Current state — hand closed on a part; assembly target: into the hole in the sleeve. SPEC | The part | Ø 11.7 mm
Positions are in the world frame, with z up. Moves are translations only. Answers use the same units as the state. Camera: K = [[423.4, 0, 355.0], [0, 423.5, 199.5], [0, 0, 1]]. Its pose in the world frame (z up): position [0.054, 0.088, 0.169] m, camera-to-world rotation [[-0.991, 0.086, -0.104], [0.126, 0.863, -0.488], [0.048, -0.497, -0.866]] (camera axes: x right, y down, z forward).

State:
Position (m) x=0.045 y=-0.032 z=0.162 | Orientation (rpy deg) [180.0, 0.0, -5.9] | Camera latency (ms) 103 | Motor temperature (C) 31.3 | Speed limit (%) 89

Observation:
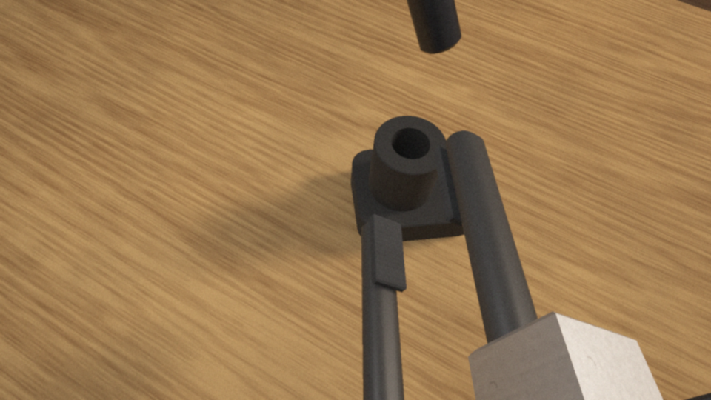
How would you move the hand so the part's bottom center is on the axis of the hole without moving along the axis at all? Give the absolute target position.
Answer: x=0.046 y=-0.033 z=0.162

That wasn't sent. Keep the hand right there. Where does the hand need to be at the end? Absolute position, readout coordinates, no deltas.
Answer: x=0.045 y=-0.032 z=0.162
